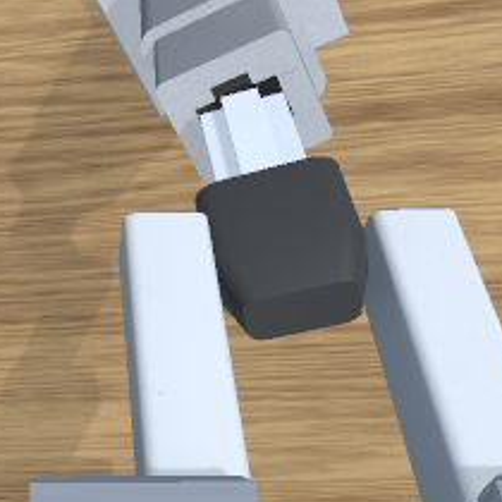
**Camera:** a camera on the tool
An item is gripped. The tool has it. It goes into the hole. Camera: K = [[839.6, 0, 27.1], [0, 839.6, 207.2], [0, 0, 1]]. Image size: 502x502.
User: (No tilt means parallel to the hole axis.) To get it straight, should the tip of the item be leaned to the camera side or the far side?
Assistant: Lean it 17° to the far side.
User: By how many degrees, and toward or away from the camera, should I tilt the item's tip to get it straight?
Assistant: 17 degrees, away from the camera.
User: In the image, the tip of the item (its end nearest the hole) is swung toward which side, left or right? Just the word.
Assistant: left
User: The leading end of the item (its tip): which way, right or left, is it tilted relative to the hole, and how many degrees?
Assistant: Left, 3°
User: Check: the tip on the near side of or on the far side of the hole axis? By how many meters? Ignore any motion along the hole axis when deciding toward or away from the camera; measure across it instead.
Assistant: Far side, 0.0001 m
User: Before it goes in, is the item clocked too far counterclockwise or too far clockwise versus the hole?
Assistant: clockwise
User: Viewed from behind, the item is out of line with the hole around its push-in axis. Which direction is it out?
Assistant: Clockwise
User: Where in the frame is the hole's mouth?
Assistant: [244, 112]
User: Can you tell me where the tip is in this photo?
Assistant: [244, 118]
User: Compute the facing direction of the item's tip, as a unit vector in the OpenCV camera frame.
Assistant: [-0.04, -0.76, 0.64]
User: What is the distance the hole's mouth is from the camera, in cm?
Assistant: 12.5 cm
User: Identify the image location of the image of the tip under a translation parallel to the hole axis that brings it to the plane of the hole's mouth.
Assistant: [243, 113]
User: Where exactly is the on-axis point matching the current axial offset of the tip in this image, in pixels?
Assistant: [245, 117]
